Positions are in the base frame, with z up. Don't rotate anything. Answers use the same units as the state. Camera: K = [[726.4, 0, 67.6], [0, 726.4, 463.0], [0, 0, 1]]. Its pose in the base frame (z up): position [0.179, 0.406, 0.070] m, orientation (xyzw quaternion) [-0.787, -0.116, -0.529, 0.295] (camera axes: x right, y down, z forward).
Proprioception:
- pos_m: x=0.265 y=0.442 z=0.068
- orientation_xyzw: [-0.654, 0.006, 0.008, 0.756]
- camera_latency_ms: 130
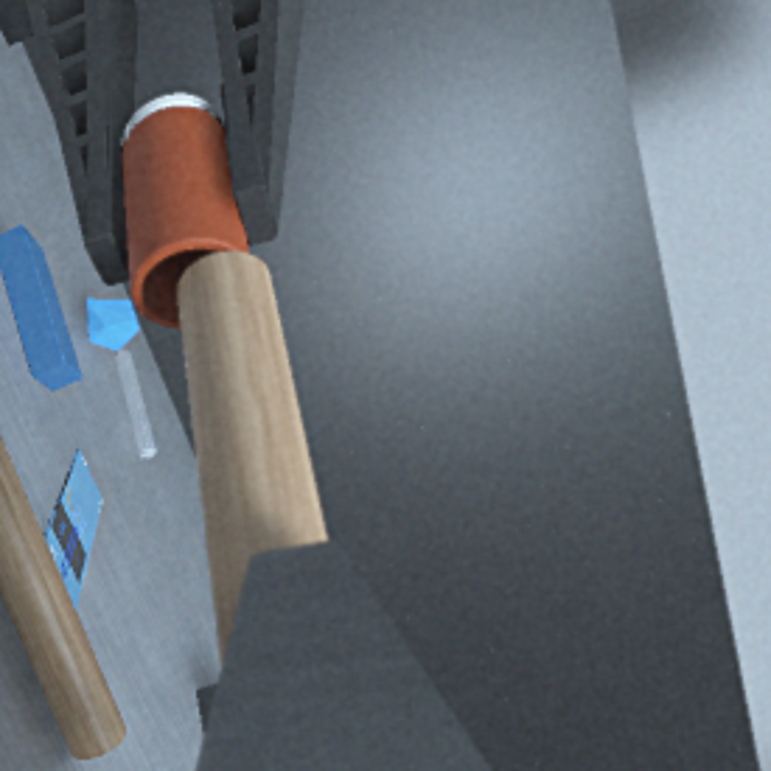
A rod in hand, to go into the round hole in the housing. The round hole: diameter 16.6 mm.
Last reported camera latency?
130 ms
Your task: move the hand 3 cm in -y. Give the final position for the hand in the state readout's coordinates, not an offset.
x=0.265 y=0.412 z=0.068
